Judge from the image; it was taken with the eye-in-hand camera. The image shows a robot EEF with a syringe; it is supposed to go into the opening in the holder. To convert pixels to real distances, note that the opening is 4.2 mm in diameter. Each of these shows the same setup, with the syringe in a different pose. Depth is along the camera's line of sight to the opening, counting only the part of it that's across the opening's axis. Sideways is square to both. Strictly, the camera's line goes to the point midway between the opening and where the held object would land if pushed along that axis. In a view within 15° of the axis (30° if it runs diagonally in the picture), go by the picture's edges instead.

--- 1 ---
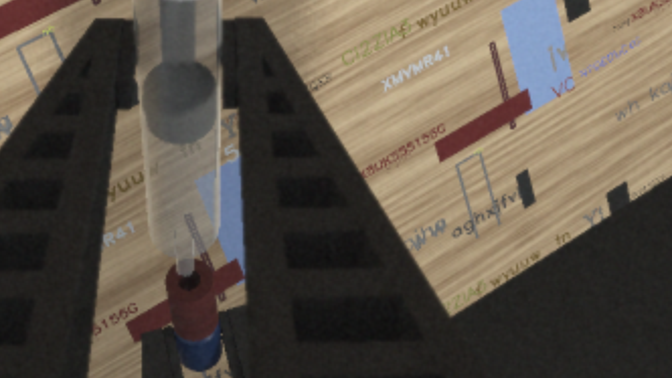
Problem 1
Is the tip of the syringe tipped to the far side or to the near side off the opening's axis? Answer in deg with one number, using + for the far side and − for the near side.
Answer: 7

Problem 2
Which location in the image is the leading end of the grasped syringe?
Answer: (185, 268)

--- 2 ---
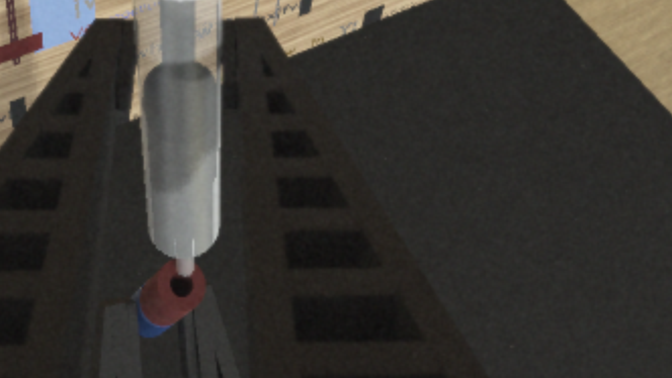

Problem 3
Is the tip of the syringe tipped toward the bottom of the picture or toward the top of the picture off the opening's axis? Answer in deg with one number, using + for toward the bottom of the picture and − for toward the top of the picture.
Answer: 14

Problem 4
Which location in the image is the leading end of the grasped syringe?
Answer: (185, 268)

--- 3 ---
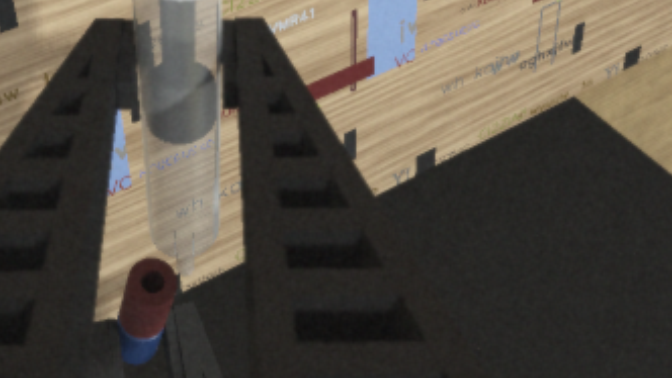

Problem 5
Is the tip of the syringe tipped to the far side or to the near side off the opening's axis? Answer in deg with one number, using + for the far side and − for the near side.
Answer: 3

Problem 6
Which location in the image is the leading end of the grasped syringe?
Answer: (185, 268)

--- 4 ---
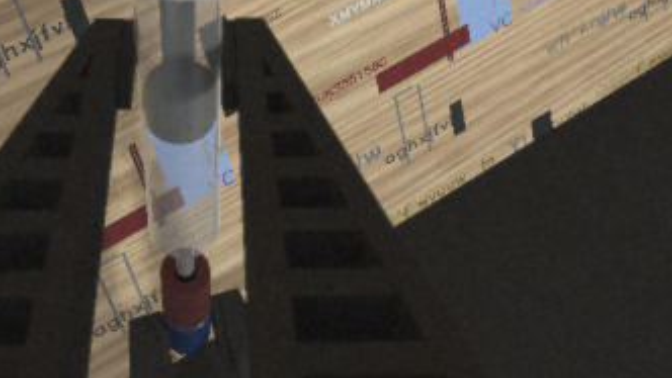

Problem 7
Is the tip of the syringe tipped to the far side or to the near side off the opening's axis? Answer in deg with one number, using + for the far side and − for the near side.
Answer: 0

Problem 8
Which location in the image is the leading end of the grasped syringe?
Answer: (185, 268)

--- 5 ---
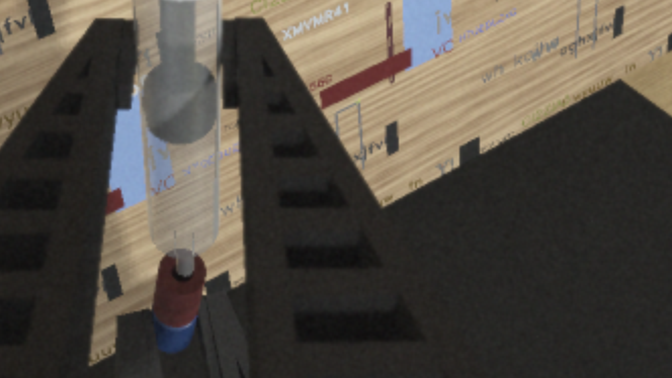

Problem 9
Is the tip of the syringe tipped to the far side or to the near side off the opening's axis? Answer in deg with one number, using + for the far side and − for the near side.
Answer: 1

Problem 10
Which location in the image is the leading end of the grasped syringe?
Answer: (185, 268)

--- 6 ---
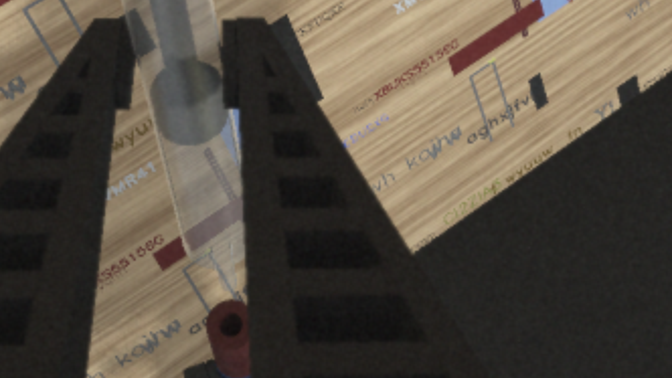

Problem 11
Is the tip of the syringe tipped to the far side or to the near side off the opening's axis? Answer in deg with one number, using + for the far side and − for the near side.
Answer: -5

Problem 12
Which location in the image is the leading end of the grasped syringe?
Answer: (228, 283)

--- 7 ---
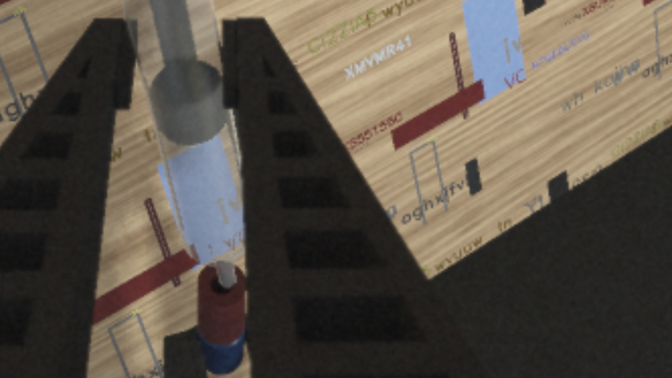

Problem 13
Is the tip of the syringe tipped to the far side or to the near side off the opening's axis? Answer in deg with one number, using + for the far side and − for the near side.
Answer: 2

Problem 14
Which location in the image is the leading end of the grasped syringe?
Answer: (227, 280)

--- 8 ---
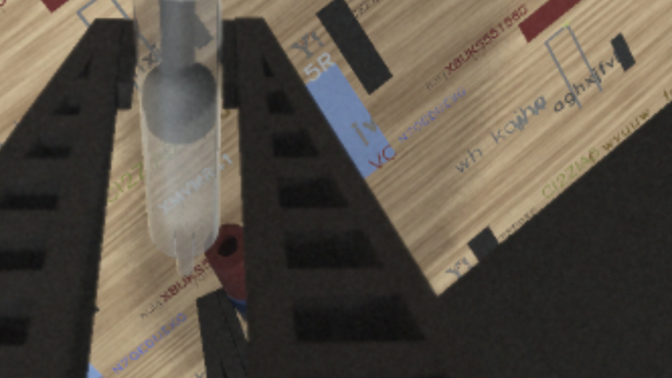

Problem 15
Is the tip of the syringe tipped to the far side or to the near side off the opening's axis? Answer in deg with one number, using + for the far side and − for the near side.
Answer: 8

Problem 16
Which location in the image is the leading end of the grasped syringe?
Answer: (185, 268)
